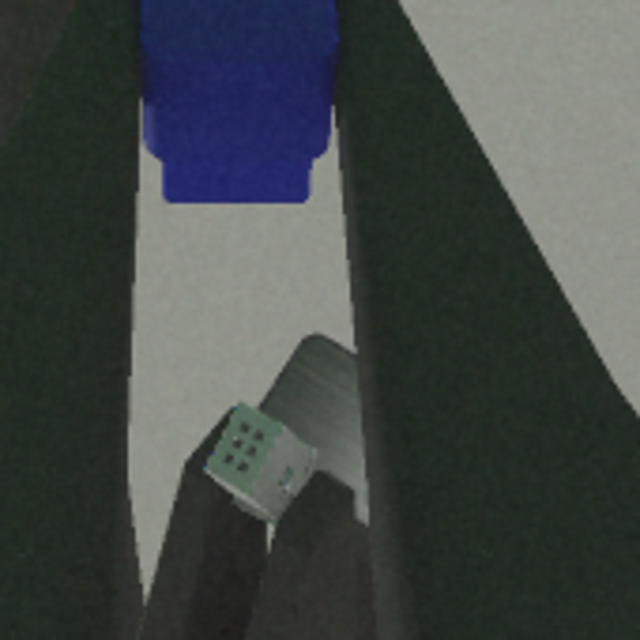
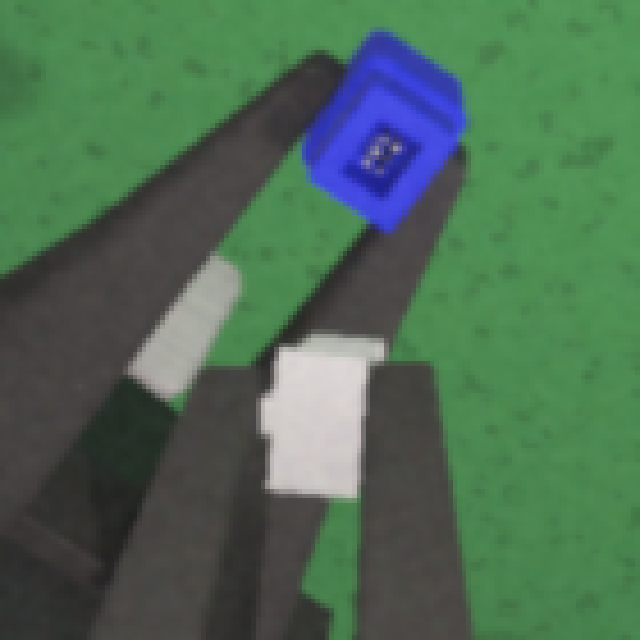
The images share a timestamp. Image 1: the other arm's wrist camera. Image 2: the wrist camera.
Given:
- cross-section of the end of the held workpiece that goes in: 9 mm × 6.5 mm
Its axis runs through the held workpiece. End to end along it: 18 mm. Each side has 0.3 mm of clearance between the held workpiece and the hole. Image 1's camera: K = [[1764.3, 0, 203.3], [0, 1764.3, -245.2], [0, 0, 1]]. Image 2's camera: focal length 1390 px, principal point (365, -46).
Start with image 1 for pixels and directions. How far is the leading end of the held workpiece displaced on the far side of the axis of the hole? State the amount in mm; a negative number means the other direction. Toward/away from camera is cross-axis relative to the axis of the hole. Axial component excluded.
-0.6
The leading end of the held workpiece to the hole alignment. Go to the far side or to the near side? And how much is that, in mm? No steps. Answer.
far side, 0.6 mm
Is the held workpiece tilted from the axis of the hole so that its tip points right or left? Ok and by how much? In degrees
left, 15°
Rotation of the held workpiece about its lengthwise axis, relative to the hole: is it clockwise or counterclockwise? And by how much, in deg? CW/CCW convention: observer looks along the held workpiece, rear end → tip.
counterclockwise, 32°
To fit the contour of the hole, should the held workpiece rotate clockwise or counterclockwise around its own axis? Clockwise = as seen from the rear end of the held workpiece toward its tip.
clockwise
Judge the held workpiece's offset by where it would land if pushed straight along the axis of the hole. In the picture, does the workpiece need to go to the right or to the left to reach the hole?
It needs to go to the left.
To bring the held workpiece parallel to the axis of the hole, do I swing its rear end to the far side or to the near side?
near side
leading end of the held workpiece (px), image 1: (243, 447)
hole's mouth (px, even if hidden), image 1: (234, 134)
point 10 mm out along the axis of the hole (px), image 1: (233, 194)
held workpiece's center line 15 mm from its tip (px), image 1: (272, 474)
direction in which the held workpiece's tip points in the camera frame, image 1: [-0.26, -0.54, -0.80]
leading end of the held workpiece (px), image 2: (345, 388)
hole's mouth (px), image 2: (381, 159)
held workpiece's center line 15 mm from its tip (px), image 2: (322, 417)
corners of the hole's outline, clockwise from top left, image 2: (380, 116), (424, 146), (382, 201), (339, 172)
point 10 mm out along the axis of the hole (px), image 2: (379, 187)
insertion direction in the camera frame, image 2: [0.03, -0.21, 0.98]
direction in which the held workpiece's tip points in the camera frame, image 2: [0.11, 0.15, 0.98]
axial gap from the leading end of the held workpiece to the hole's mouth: 60.8 mm
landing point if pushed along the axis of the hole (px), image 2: (367, 156)
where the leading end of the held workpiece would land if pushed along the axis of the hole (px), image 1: (253, 139)
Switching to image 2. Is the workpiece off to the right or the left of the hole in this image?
The left
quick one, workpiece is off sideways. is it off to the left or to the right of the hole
to the left
